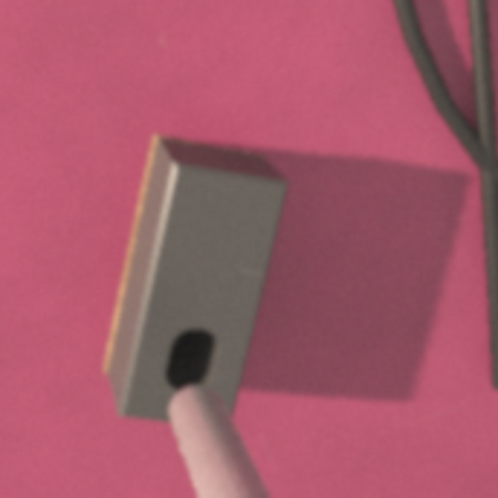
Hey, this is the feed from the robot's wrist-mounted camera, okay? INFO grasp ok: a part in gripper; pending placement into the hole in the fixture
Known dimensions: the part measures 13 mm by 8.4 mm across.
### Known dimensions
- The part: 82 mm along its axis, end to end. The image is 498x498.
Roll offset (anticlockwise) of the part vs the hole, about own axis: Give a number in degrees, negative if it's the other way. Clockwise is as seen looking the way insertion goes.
26
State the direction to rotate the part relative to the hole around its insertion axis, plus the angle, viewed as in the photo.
clockwise, 26°
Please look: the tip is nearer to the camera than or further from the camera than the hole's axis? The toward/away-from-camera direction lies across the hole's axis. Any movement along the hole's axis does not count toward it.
nearer
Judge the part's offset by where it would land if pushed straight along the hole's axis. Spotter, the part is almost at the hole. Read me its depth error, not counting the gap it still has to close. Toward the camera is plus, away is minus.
+1.2 mm
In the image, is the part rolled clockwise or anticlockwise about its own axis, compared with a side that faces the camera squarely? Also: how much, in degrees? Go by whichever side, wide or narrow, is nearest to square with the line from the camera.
clockwise, 4 degrees
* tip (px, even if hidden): (199, 418)
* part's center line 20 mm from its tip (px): (228, 483)
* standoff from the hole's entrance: 21.5 mm
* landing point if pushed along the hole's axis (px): (176, 360)
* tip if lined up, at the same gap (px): (217, 419)
